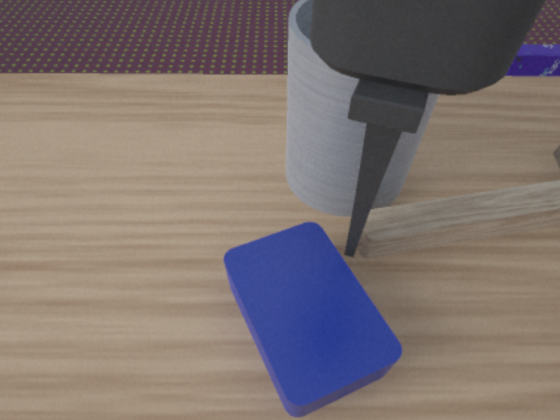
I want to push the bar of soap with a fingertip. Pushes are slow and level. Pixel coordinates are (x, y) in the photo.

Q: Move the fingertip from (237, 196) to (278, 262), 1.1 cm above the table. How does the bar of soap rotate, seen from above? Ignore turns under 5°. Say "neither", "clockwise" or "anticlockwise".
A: neither
